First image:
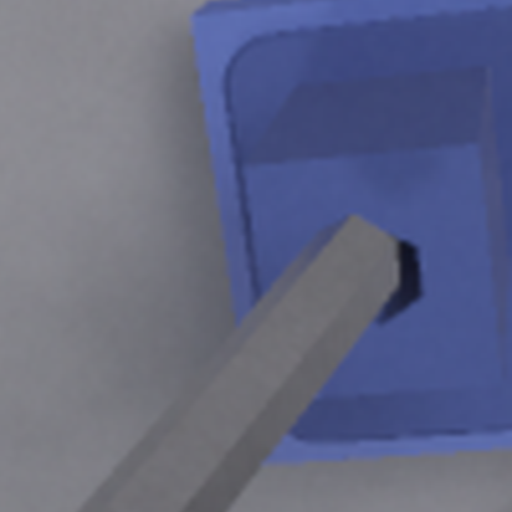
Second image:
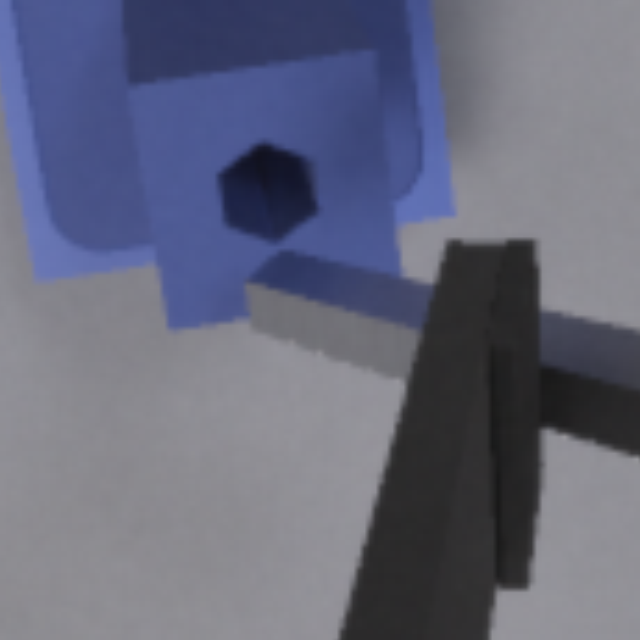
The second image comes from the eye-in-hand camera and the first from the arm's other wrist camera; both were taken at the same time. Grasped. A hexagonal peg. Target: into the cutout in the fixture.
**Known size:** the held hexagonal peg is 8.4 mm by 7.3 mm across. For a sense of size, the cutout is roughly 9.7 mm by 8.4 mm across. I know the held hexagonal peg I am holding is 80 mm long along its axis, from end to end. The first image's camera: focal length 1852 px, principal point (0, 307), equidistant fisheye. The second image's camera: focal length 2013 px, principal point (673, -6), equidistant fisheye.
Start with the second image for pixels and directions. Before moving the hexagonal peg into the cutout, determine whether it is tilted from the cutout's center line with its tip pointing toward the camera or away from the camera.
Away
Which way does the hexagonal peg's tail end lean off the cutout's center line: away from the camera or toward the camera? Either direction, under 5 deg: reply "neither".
Toward
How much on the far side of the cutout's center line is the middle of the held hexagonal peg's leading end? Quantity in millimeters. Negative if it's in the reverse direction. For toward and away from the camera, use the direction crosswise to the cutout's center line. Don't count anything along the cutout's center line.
5.3
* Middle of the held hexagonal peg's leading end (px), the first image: (359, 256)
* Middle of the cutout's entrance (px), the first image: (374, 276)
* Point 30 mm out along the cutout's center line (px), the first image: (342, 388)
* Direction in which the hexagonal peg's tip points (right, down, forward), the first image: [0.52, -0.49, 0.69]
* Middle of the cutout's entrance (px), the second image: (269, 192)
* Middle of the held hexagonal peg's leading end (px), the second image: (287, 297)
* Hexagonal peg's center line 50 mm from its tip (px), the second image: (594, 383)
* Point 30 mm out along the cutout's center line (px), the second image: (305, 320)
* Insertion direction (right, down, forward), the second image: [-0.28, -0.23, 0.93]
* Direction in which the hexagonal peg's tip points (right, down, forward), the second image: [-0.55, 0.02, 0.84]
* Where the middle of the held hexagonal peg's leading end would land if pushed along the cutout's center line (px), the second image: (274, 249)
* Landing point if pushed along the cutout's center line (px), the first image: (370, 220)
